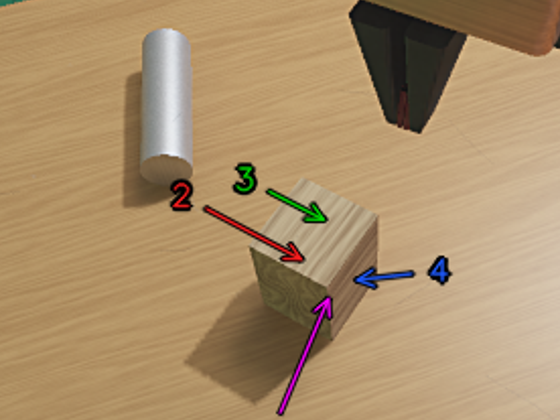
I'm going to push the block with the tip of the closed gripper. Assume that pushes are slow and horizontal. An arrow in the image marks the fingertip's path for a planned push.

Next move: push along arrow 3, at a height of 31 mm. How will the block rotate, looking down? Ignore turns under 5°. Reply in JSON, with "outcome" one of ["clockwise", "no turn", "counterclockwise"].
{"outcome": "clockwise"}

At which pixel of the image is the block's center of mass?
[317, 261]

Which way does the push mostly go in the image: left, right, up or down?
right
